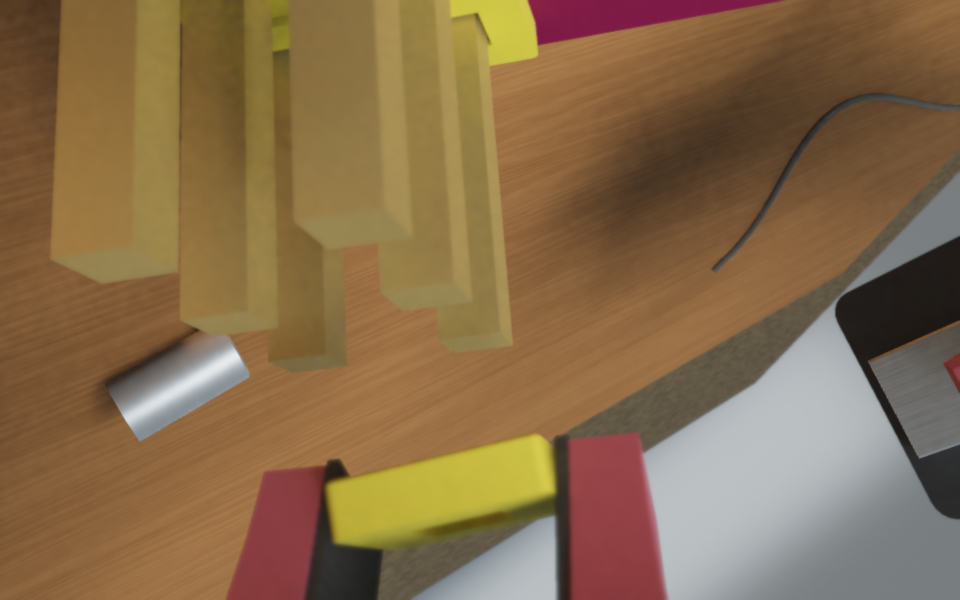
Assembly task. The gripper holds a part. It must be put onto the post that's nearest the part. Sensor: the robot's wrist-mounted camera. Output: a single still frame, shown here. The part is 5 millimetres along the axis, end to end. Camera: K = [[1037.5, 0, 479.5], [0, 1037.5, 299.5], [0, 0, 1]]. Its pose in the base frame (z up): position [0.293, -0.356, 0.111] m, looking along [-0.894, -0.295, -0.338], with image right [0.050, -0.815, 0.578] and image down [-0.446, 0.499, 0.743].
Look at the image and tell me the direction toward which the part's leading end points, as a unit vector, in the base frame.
[0.13, -0.40, -0.91]
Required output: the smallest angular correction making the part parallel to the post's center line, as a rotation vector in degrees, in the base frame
[-7, -3, 0]
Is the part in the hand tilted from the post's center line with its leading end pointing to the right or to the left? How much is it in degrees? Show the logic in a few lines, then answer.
Leading end at (456, 470)
10 mm back along its center line: (476, 577)
If it were straight, that would be at (463, 579)
The difference has a component of 13.1 px to the right
At about 10.92 px/mm, that's 13.1 / 10.92 = 1.2 mm
Its rear end leans asin(1.2 / 10) = 7° that way, so its leading end points to the left
Answer: 7° left
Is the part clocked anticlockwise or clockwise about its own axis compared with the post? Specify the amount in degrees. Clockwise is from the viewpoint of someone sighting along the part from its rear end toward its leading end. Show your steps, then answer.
Across its leading end, its midline runs from (358, 493) to (556, 446)
Matched to the post, that would run from (359, 493) to (556, 446)
So it's rolled about 0°
Answer: 0°
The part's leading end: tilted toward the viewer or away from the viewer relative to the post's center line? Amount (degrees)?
3° away
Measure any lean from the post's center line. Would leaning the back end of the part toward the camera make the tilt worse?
Yes
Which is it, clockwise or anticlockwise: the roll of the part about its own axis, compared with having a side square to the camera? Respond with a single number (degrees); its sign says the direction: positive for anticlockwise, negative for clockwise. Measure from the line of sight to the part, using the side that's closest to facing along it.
13
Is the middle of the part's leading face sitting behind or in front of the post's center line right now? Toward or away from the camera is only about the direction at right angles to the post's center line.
in front
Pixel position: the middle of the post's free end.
(427, 297)
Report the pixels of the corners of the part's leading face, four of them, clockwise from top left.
(321, 482), (538, 430), (571, 459), (390, 502)
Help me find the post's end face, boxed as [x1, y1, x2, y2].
[380, 282, 472, 310]
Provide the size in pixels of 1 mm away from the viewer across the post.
2.8
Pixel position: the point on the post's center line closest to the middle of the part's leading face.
(438, 474)
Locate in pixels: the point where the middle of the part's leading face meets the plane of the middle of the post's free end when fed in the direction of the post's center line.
(443, 288)
